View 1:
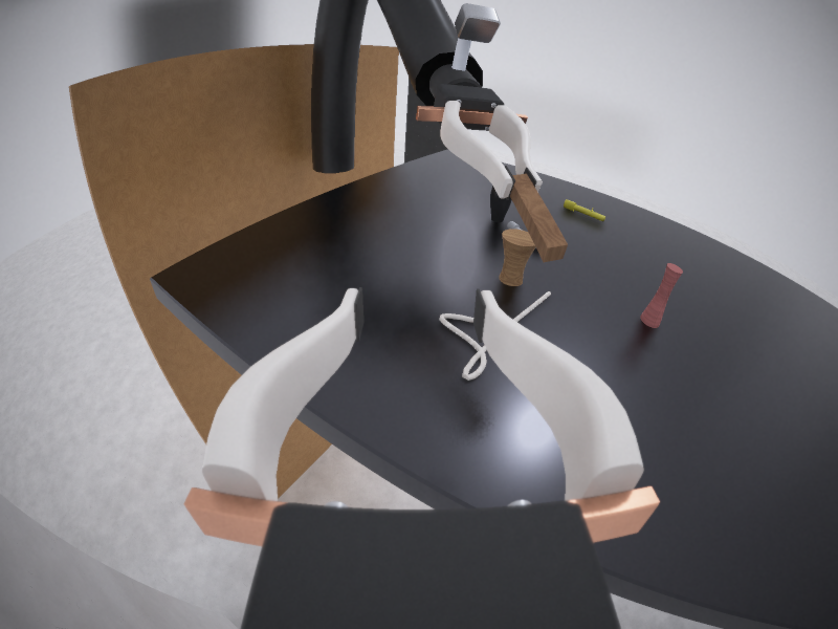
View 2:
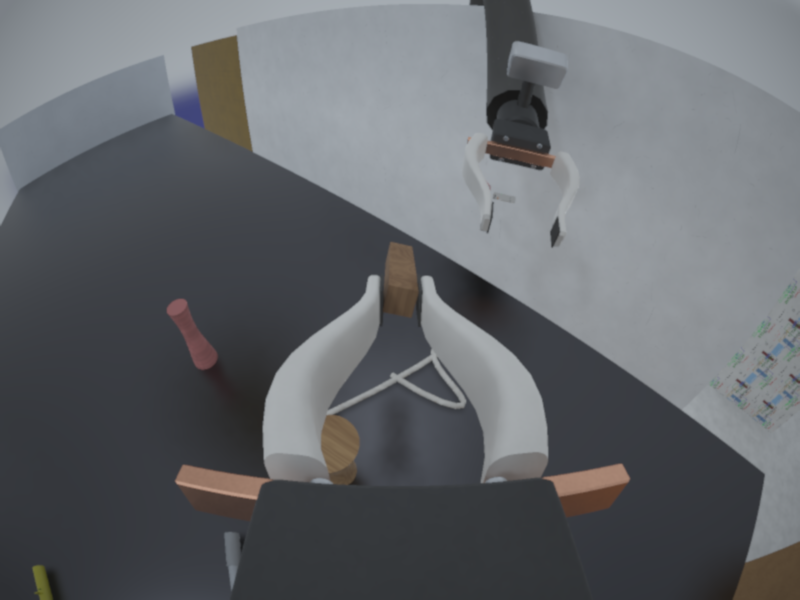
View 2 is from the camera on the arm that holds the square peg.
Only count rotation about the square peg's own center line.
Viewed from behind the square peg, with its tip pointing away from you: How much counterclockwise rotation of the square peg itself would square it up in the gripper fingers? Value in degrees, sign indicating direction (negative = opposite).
12
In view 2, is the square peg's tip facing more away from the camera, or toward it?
away
